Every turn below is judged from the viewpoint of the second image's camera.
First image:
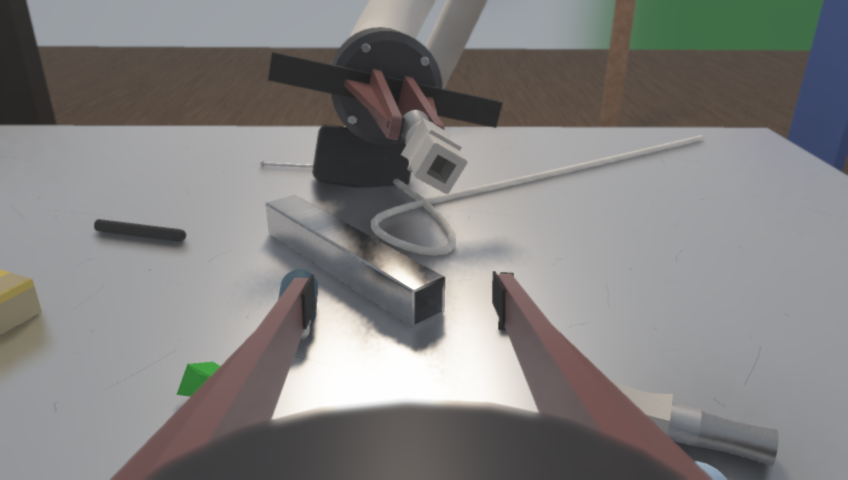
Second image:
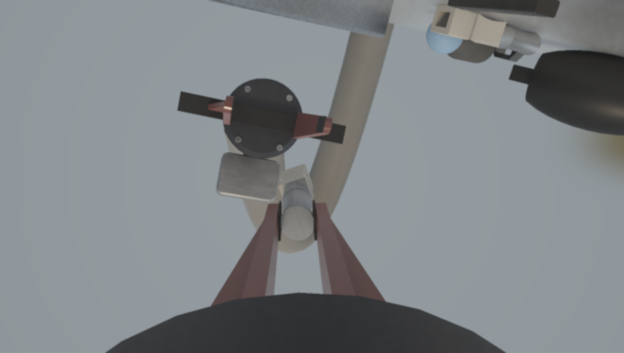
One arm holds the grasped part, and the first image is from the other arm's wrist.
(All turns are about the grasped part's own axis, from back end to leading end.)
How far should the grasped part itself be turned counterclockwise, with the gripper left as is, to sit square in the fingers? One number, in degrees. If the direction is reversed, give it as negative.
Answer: -18
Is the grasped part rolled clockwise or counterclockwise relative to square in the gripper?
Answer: counterclockwise
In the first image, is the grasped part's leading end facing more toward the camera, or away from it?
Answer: toward
